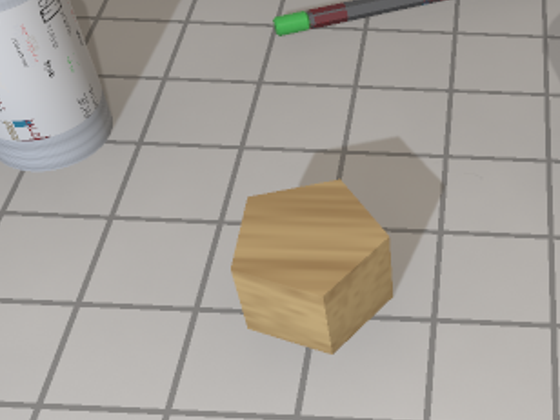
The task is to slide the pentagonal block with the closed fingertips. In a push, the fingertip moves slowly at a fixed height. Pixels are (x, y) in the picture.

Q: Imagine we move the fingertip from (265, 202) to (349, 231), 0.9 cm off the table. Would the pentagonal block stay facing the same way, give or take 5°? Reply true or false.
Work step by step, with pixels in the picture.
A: In the picture, it goes mostly right.
The center of mass is at (311, 265). Projected to the push's height, it's at (313, 277).
The push's line passes above the center of mass.
Pushing right, above the center of mass, turns it clockwise.
Answer: false
